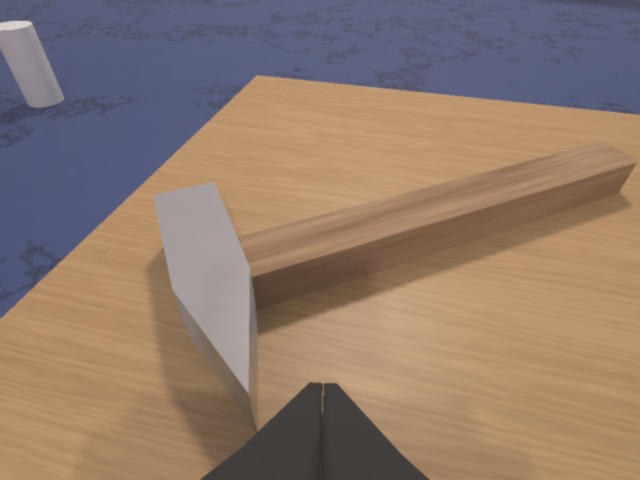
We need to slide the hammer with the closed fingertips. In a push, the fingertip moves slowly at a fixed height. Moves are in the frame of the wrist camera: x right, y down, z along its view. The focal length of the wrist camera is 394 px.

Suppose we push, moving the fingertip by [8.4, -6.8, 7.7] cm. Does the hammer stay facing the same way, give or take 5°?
No.

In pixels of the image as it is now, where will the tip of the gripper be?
[486, 204]
